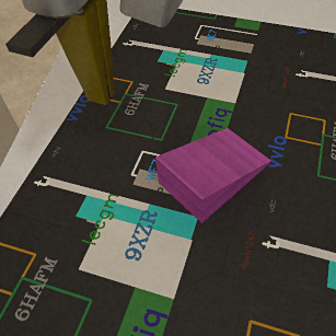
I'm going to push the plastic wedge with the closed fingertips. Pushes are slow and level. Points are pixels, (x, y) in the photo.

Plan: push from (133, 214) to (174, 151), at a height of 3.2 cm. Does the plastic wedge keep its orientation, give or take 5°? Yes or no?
No
